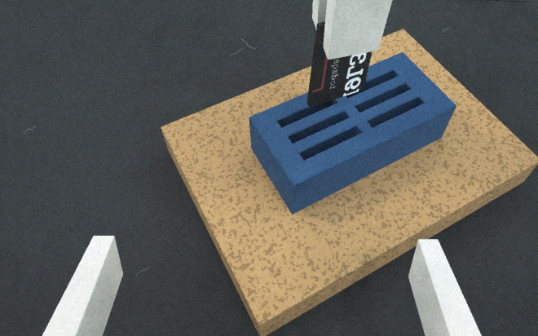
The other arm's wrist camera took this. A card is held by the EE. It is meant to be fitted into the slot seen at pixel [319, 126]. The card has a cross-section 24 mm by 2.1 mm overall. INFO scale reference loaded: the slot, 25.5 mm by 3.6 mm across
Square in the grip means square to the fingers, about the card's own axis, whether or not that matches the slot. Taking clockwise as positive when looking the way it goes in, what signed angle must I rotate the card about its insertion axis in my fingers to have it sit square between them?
16°
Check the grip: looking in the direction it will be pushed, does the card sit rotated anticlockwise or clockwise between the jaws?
It sits rotated anticlockwise between the jaws.
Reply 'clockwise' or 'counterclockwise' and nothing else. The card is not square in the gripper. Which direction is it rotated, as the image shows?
counterclockwise
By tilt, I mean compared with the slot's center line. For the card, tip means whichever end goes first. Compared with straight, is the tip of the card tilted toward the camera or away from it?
The tip is tilted 13° toward the camera.
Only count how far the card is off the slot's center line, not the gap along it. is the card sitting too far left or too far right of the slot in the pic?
too far right
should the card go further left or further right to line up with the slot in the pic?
further left
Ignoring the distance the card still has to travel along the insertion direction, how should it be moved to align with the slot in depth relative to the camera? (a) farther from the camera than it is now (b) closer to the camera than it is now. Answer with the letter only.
b
